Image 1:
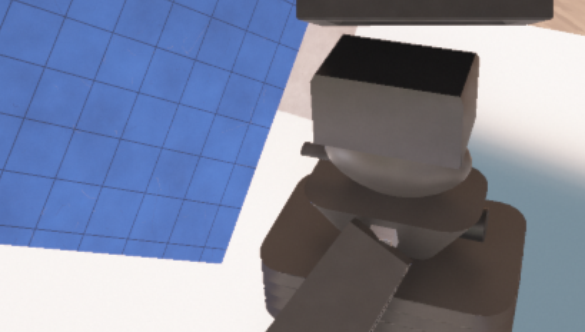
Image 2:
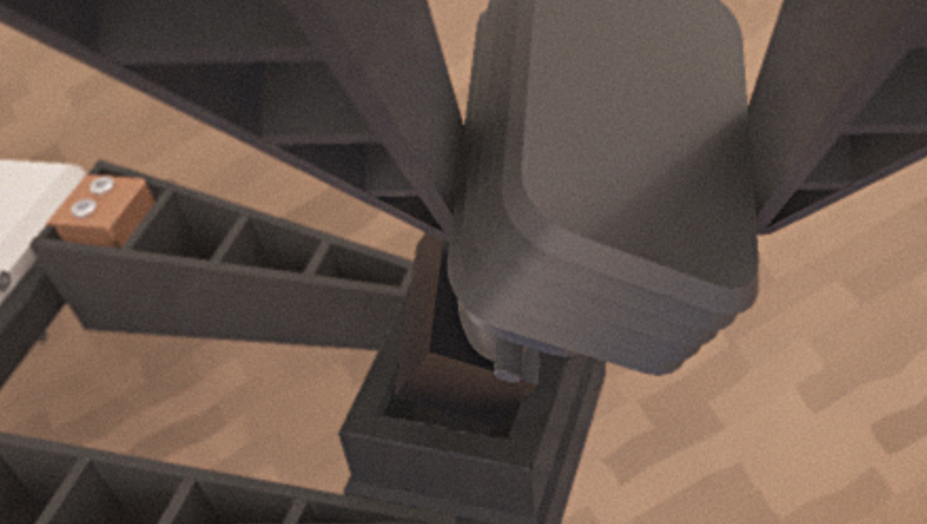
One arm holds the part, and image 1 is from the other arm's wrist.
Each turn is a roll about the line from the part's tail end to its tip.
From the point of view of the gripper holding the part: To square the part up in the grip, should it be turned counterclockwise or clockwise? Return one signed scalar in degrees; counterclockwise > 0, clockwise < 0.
2.4
